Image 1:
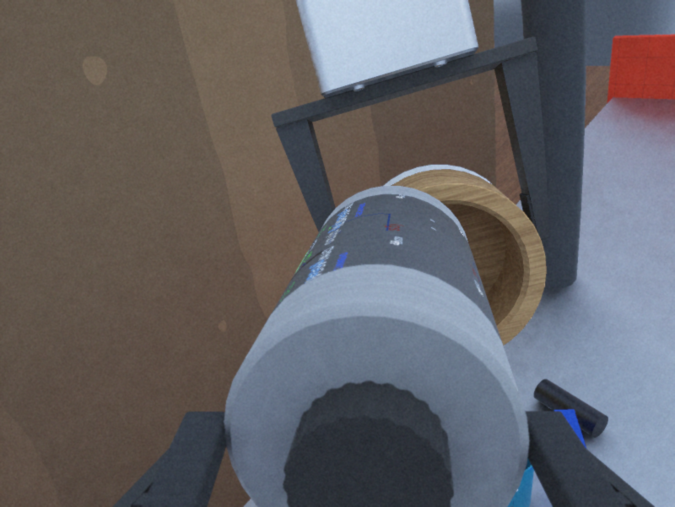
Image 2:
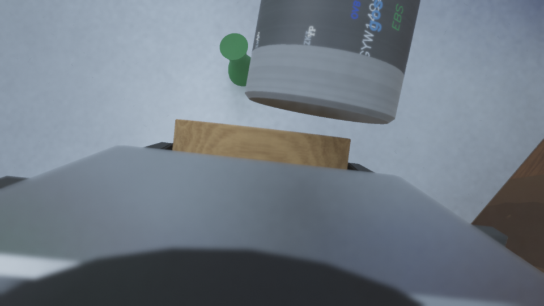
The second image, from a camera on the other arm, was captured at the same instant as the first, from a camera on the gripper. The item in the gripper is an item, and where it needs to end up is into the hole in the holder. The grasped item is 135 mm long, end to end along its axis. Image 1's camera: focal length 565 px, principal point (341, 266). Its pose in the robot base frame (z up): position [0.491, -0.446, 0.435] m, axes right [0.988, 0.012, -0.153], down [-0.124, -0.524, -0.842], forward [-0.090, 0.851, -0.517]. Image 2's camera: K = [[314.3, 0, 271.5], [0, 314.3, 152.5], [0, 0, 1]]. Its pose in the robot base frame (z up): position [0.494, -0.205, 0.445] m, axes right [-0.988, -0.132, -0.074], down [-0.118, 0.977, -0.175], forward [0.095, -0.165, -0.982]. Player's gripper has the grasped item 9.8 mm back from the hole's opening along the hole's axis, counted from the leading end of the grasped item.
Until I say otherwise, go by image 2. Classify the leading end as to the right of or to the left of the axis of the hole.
right

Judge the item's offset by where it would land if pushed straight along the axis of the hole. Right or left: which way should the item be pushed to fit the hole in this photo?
It should be pushed to the left.

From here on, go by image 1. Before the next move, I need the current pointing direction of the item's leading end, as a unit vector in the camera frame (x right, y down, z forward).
[0.12, -0.32, 0.94]

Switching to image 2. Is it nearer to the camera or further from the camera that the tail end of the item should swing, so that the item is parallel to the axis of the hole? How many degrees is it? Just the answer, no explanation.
further, 0.7 deg

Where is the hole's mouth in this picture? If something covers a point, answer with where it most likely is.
(263, 129)

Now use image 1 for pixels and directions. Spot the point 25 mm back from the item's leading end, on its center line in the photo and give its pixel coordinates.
(389, 282)

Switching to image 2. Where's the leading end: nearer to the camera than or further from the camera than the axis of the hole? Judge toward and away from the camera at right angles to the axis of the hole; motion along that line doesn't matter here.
nearer

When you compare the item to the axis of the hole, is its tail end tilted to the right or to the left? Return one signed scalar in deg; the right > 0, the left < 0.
4.0

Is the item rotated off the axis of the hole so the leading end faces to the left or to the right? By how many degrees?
left, 4.0 deg

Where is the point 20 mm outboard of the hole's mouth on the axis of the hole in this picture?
(268, 87)

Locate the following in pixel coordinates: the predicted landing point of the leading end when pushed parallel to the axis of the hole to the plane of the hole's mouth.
(313, 134)

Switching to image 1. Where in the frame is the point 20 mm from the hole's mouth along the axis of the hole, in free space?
(455, 295)

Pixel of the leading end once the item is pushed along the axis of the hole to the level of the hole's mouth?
(390, 254)

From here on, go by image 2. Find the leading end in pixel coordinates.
(316, 111)

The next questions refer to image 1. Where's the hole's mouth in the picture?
(449, 278)

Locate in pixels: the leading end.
(391, 261)

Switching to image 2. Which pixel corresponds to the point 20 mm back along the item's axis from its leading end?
(325, 64)
